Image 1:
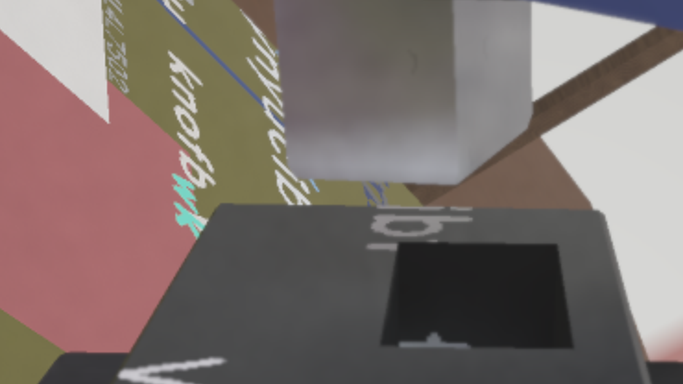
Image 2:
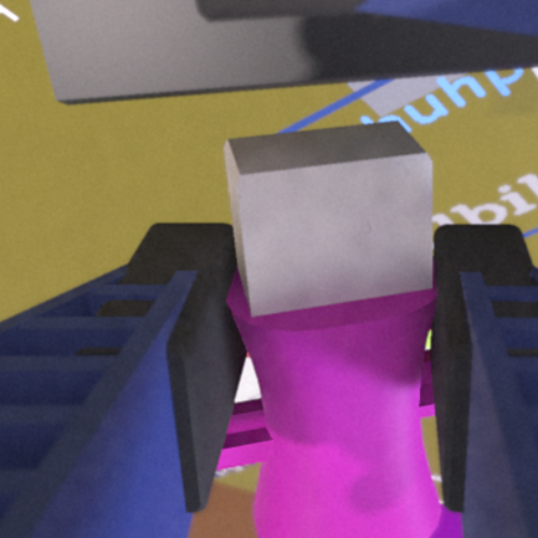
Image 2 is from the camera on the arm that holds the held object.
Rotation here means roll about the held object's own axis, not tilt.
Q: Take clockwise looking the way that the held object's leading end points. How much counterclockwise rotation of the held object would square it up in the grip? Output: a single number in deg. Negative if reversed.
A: 15

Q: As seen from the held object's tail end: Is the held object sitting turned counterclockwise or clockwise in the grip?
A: clockwise

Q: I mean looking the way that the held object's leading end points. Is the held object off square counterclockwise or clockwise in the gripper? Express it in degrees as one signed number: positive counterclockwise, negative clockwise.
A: -15
